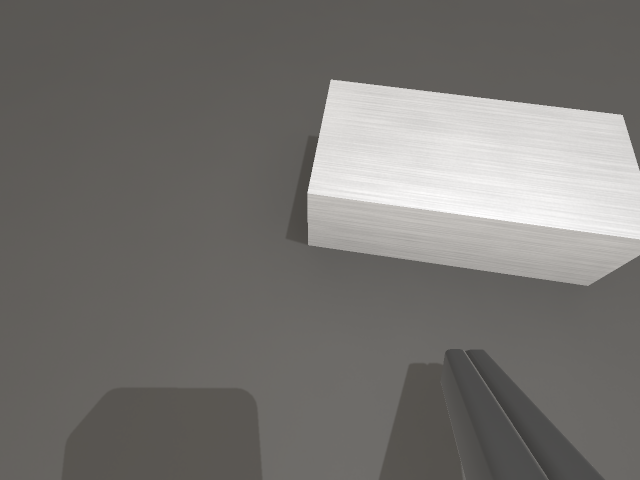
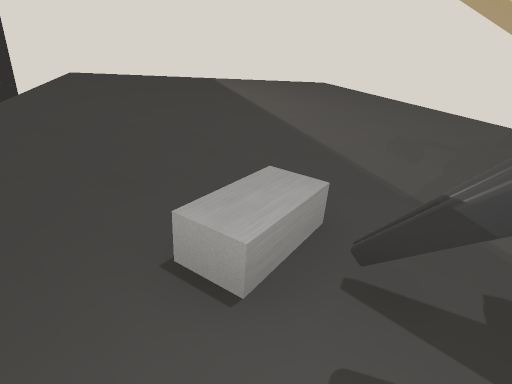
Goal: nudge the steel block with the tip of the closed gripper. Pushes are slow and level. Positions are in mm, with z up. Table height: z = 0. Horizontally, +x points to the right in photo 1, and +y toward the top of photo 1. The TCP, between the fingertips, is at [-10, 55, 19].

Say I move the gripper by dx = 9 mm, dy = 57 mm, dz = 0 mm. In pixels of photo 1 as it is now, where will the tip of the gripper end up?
[458, 203]

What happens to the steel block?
It slides along with almost no turn.

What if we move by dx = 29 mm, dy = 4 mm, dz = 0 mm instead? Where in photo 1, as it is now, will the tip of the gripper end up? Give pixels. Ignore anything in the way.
[555, 351]

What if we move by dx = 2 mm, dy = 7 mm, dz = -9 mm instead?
[455, 347]

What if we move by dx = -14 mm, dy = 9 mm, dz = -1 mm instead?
[409, 334]
